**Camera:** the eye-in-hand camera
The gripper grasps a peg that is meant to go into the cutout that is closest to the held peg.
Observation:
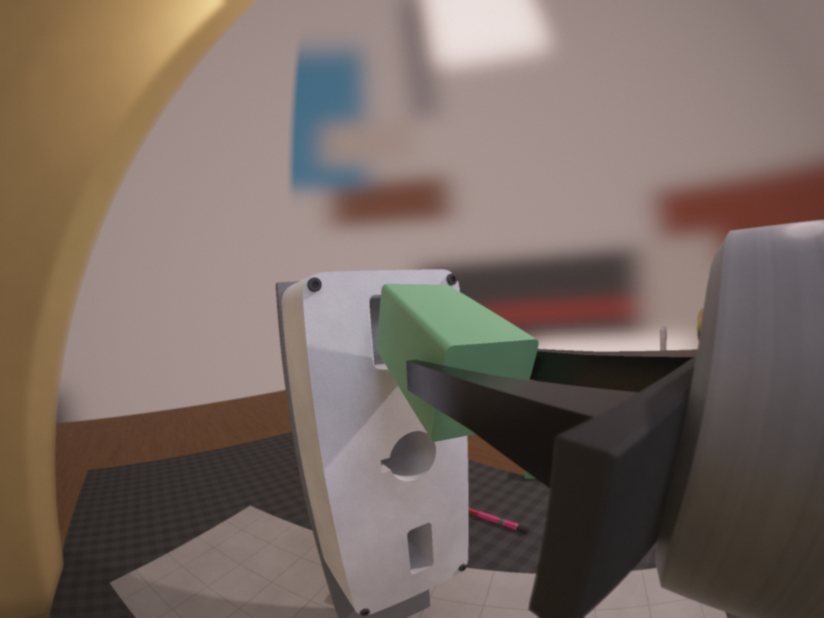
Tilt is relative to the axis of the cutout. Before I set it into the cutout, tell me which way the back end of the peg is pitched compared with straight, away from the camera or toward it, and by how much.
Toward the camera by 9°
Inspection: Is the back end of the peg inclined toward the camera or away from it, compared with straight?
The back end is inclined 9° toward the camera.
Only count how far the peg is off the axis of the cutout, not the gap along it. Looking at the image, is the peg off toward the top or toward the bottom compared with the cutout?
It's off toward the top of the image.
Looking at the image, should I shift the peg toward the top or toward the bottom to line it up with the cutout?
Shift it toward the bottom of the image.
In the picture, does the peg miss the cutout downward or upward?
It misses upward in the picture.
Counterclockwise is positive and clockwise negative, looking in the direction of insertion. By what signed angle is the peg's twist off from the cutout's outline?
-2°
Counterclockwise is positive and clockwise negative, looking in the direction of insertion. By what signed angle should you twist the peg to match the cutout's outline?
+2°
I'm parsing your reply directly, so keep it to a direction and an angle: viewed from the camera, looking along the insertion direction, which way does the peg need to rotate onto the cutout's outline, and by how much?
counterclockwise 2°
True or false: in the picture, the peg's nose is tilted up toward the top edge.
True
